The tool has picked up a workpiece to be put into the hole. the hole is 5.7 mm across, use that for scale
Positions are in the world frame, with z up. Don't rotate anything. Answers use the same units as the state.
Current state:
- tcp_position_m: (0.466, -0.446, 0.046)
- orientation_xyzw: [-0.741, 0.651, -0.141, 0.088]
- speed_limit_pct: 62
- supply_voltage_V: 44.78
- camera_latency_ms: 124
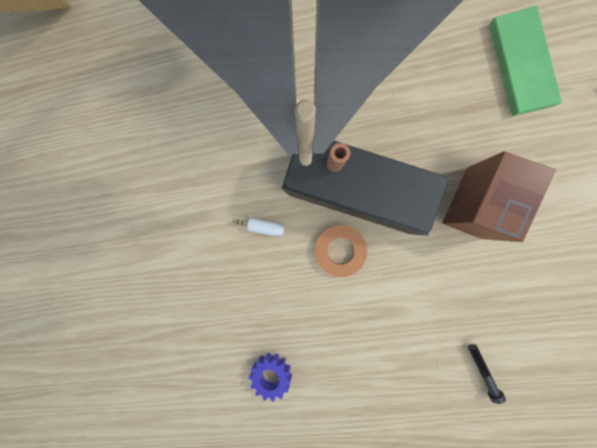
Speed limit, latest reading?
62%
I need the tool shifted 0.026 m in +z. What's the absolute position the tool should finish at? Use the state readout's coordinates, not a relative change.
(0.466, -0.446, 0.072)
